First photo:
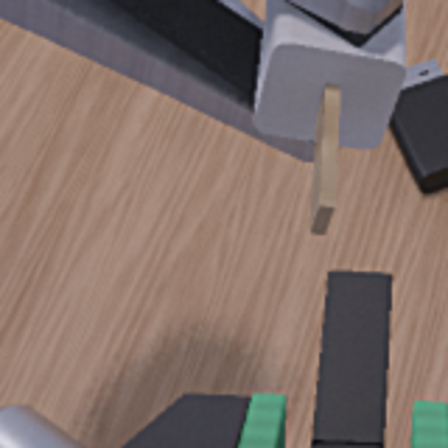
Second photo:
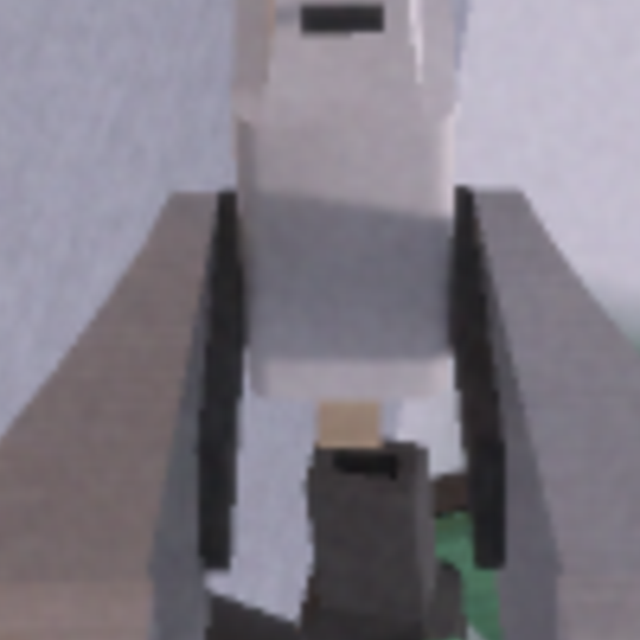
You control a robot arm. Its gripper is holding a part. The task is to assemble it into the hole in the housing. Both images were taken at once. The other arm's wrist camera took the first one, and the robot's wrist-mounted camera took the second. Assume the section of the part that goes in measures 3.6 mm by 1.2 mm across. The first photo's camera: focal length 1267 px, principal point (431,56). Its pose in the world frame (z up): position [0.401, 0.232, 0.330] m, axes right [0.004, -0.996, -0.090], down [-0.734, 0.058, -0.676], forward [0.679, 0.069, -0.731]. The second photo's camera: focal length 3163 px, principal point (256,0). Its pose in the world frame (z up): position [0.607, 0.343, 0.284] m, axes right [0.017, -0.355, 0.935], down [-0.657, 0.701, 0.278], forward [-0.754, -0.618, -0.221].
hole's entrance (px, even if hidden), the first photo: (359,299)
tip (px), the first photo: (322,220)
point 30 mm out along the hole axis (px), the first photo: (379,21)
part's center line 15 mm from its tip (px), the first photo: (329,73)
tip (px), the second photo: (349,439)
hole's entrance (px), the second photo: (365,463)
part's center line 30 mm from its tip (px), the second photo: (344,112)
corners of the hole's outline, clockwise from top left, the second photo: (335,447), (401,456), (396,479), (329,470)
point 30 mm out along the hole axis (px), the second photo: (329,132)
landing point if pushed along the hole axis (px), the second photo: (357,507)
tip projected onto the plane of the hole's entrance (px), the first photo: (314,295)
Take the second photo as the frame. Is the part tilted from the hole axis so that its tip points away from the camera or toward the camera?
away
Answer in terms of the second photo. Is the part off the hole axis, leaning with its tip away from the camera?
yes
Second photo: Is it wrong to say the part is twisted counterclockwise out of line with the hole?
No
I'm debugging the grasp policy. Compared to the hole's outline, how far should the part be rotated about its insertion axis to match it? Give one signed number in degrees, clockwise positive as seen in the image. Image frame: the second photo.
12.1°
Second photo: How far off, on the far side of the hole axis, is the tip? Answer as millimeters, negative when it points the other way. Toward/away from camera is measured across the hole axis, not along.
-3.0
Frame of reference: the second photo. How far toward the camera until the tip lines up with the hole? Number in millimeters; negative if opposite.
-3.0
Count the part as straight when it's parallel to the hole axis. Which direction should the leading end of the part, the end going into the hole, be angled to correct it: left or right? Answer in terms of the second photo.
right
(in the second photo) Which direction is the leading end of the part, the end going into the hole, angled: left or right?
left
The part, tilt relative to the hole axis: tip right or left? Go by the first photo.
right
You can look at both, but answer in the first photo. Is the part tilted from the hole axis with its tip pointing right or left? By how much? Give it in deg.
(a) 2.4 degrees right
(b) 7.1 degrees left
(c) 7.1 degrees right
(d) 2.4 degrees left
a
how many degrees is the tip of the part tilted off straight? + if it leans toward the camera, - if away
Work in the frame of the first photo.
-3.8°
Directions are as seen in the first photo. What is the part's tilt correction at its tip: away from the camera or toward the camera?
The tip needs 3.8° toward the camera.
